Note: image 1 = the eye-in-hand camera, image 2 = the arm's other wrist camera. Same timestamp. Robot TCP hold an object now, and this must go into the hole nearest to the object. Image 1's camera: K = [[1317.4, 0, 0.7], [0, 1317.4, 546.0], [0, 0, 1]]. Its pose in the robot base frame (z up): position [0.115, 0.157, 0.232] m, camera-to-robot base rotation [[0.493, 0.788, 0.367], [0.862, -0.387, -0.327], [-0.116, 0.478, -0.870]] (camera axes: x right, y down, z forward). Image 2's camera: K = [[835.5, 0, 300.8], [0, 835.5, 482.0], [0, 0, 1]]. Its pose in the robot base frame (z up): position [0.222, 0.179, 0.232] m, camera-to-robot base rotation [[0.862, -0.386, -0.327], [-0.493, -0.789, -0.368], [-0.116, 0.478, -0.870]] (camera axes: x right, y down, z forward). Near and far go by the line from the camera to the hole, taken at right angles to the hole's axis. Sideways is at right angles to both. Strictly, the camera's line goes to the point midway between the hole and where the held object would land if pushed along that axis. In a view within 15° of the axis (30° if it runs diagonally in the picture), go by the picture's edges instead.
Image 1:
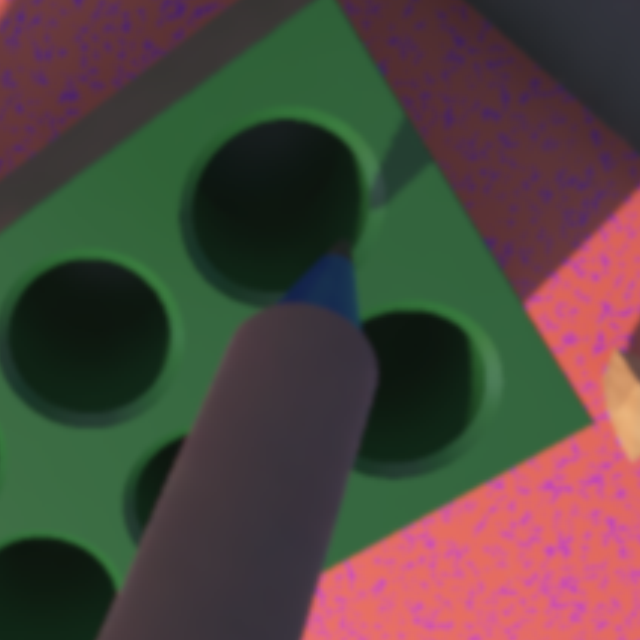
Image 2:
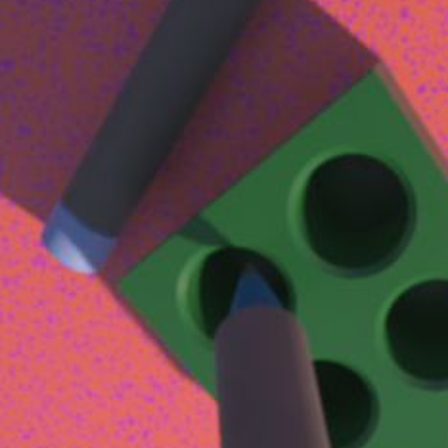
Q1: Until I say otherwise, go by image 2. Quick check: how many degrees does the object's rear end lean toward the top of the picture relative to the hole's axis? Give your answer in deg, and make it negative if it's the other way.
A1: -14

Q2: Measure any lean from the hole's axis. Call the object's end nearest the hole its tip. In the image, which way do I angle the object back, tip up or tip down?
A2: Tip down

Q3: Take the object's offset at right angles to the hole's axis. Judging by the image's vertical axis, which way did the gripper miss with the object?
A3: Up

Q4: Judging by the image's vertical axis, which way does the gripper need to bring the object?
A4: Down

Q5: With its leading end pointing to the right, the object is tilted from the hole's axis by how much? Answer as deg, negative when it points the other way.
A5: -13

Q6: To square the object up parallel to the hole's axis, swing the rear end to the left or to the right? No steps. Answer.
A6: left
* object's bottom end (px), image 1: (344, 245)
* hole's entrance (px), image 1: (280, 211)
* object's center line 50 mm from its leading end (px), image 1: (265, 464)
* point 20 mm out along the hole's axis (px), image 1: (291, 253)
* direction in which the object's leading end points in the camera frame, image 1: [0.35, -0.63, 0.69]
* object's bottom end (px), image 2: (249, 266)
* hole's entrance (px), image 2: (236, 301)
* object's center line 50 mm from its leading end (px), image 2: (268, 406)
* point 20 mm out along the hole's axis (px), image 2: (218, 330)
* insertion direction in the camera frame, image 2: [0.12, -0.48, 0.87]
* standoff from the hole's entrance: 0.2 cm
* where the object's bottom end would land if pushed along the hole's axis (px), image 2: (251, 263)
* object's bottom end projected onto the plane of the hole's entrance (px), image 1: (342, 240)
